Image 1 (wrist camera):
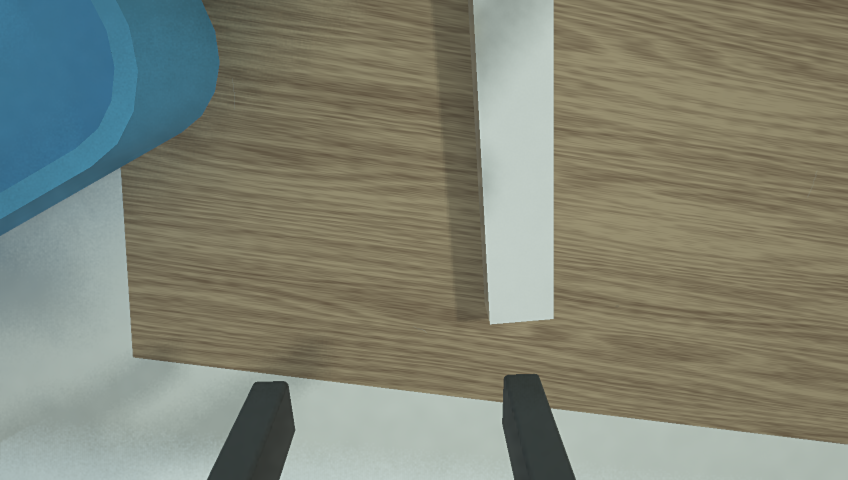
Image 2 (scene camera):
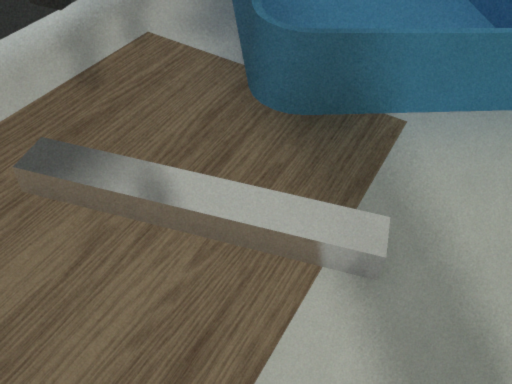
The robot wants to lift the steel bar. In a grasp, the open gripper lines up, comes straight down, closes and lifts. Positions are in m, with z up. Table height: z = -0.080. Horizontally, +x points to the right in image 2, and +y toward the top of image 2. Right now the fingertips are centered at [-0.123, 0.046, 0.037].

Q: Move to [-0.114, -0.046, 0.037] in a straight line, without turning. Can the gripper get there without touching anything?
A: Yes
